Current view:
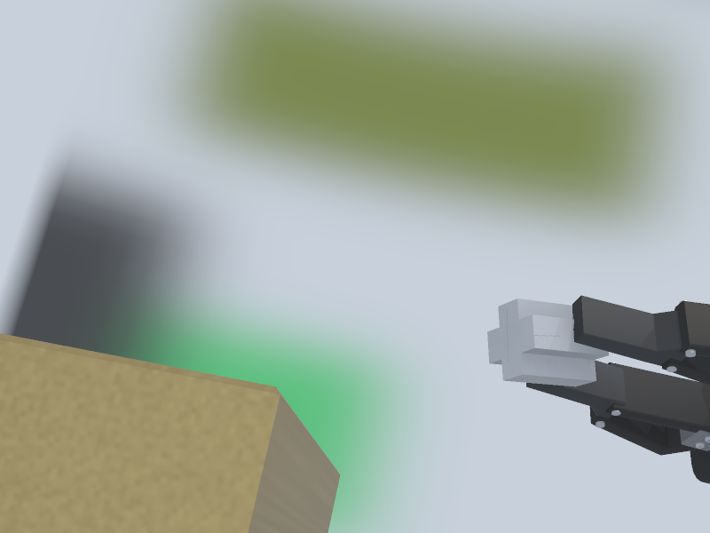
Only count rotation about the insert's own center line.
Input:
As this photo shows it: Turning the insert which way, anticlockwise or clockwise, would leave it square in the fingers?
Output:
Anticlockwise

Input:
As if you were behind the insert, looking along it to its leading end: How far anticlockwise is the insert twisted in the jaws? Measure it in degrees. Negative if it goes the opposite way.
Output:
16

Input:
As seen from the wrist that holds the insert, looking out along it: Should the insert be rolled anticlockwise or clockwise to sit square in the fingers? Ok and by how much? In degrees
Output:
Clockwise, 16 deg

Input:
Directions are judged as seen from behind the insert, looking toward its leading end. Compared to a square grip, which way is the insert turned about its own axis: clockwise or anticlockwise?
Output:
Anticlockwise
